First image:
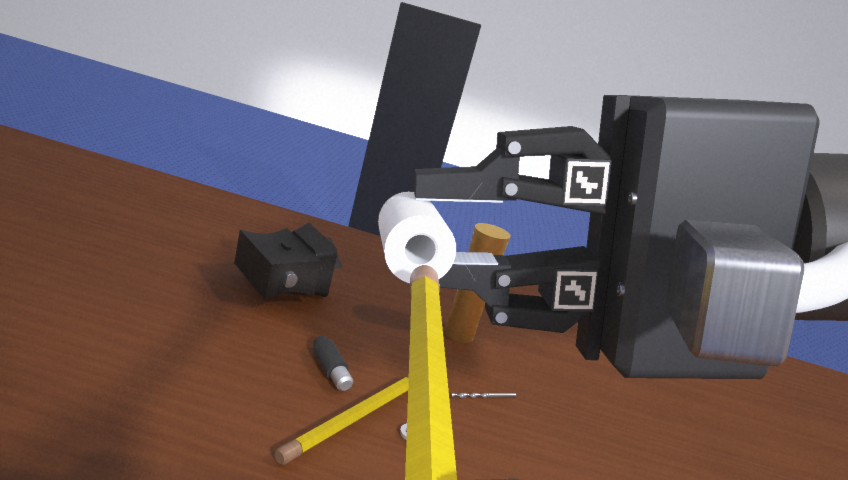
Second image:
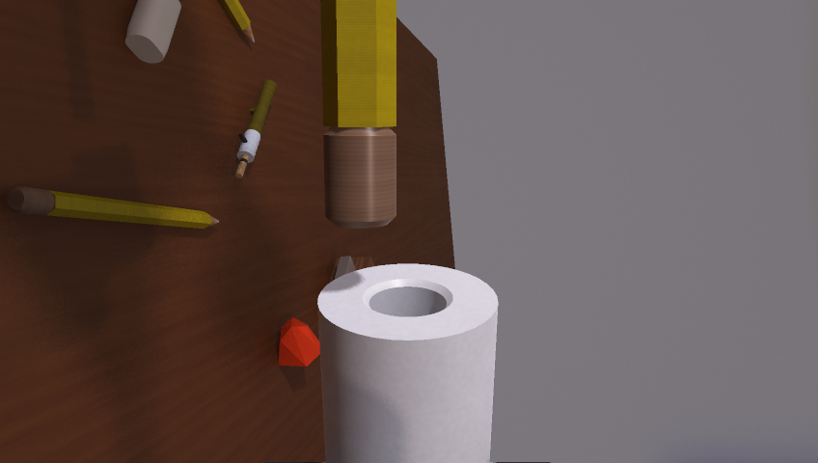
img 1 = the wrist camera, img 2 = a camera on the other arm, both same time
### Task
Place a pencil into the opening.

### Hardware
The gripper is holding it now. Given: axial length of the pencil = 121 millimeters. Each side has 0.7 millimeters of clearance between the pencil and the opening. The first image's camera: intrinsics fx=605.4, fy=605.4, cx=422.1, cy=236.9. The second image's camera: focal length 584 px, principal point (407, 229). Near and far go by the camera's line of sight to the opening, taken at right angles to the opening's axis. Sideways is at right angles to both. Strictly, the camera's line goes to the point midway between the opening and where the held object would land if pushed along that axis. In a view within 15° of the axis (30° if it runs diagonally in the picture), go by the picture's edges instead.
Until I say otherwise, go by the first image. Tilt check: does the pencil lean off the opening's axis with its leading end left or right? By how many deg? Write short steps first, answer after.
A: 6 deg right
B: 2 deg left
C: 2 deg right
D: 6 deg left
Leading end at (424, 277)
50 mm back along its center line: (426, 343)
If it were straight, that would be at (450, 344)
The difference has a component of 21.6 px left
At about 4.22 px/mm, that's 21.6 / 4.22 = 5.1 mm
Its tail end leans asin(5.1 / 50) = 6° that way, so its leading end points right
So: A
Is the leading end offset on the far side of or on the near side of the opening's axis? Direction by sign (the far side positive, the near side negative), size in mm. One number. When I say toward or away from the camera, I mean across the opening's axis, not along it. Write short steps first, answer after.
The first image: leading end at (424, 277), opening at (420, 250)
The second image: leading end at (360, 223), opening at (407, 296)
Let g be the gap along the axis, d the offset away from the first image's camera, and s the offset to the right in the first image
s ≈ -2.1 mm
In the first image it looks 8.4 mm out along the axis: 0.3 g + 0.95 d + 0.02 s = 8.4
In the second image it looks 9.3 mm out along the axis: 0.91 g - 0.16 d - 0.38 s = 9.3
Solving: g = 10.3 mm, d = 5.6 mm
So: +5.6
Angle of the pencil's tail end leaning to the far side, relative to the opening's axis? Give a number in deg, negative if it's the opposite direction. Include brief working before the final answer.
If it were straight, the pencil would be seen about 20° from end-on
It's seen about 18° from end-on
Its tail end leans 20 - 18 = 2° to the near side, so its leading end points to the far side
So: -2
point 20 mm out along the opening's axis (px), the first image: (428, 268)
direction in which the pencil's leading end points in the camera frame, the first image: [-0.01, -0.25, 0.97]
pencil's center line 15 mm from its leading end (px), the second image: (359, 102)
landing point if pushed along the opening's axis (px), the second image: (362, 297)
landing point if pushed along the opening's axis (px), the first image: (420, 267)
